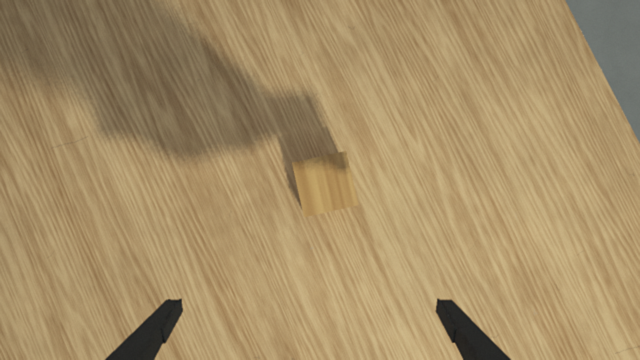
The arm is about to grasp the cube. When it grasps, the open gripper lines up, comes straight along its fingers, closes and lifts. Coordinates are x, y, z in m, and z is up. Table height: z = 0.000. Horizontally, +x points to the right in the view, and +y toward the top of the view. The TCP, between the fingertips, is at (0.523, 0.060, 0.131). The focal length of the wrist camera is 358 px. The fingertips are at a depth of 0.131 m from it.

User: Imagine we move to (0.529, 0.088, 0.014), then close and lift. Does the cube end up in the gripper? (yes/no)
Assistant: no

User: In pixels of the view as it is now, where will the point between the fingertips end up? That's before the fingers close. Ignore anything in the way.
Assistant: (319, 217)
